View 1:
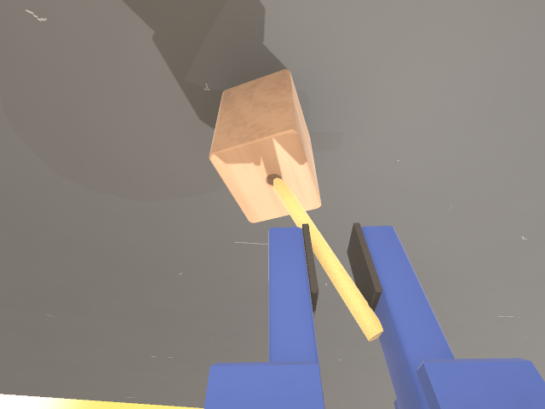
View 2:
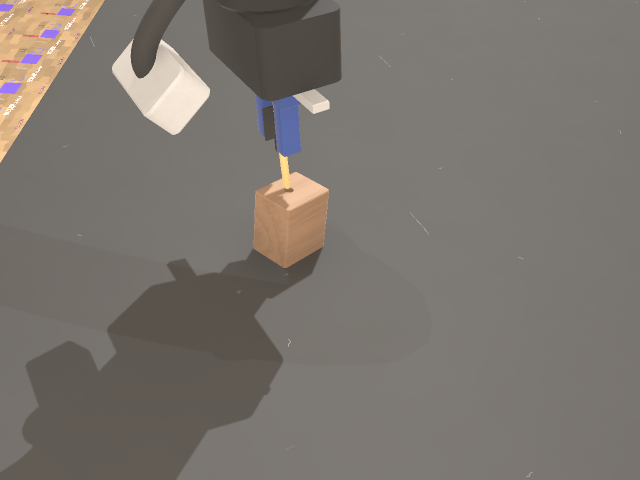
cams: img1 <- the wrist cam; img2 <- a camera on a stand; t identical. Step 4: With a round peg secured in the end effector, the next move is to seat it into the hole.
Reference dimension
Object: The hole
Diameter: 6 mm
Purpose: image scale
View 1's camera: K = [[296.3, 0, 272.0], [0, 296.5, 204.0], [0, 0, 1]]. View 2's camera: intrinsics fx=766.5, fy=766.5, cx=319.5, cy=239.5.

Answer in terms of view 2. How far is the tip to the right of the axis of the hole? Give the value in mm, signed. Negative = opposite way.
-1.1
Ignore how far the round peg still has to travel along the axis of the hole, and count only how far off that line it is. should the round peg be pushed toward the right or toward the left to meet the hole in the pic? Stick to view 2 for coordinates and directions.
toward the right
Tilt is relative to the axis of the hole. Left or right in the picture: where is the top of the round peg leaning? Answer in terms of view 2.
Left
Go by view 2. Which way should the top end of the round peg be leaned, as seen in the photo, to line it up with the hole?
Right
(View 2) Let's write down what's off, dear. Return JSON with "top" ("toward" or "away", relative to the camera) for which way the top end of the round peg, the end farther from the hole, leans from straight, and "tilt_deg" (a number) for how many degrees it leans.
{"top": "away", "tilt_deg": 20}
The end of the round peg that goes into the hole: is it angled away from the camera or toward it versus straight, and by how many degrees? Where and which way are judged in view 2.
Toward the camera, 20°
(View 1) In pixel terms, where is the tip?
(276, 180)
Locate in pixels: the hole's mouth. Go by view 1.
(273, 180)
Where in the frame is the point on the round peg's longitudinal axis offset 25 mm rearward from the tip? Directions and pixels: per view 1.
(306, 226)
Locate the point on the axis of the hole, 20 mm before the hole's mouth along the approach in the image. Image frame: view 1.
(274, 220)
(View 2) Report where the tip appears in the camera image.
(287, 188)
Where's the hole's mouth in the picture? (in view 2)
(288, 189)
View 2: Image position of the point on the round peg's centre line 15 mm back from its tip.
(284, 167)
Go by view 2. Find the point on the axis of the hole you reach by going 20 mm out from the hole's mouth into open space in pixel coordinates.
(290, 164)
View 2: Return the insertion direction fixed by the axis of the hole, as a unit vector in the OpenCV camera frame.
[-0.08, 0.81, 0.58]
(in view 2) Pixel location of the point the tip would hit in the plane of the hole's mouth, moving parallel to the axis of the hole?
(287, 189)
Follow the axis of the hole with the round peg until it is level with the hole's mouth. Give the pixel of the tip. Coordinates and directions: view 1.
(276, 179)
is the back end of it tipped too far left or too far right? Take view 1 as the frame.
right
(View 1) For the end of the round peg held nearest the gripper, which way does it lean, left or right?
right
